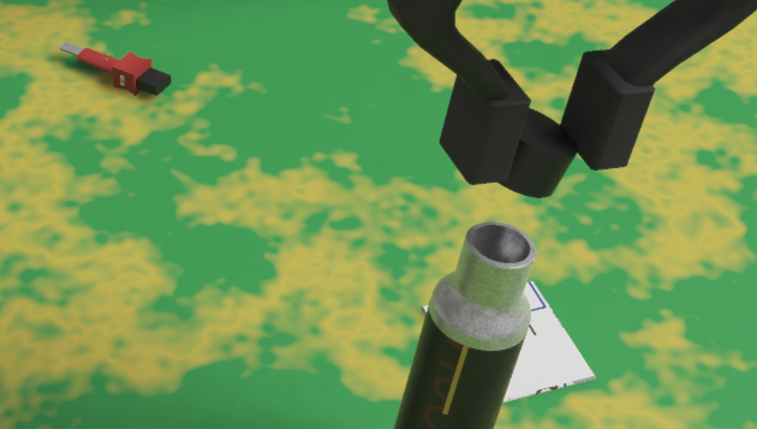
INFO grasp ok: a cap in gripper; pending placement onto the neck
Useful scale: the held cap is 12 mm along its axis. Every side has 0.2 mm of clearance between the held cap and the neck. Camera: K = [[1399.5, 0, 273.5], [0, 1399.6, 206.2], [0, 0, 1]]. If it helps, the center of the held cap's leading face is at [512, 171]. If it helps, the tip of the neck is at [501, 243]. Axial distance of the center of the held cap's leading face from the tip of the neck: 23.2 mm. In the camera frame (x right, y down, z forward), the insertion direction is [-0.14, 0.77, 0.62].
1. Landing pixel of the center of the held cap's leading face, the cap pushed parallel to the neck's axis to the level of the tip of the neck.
[489, 246]
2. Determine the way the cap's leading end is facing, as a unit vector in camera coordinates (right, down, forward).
[-0.38, 0.79, 0.48]
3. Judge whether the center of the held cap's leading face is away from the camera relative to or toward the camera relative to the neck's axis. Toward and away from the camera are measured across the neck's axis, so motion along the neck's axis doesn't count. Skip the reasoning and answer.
toward
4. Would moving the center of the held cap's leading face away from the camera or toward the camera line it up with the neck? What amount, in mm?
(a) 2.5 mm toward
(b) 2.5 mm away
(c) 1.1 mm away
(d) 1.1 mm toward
b
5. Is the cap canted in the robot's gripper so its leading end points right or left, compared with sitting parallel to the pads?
left
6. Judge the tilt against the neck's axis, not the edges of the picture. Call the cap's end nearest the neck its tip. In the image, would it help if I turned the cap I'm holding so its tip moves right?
Yes
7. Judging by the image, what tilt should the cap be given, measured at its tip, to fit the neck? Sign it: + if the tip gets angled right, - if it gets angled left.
12°
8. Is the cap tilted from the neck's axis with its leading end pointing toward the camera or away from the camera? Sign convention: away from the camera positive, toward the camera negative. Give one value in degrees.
-11
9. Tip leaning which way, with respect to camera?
Toward the camera.
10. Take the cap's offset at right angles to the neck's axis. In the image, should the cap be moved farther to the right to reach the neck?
Yes
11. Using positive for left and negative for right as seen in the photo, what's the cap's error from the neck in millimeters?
+2.5 mm
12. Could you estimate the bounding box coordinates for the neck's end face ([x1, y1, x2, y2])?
[465, 220, 536, 267]
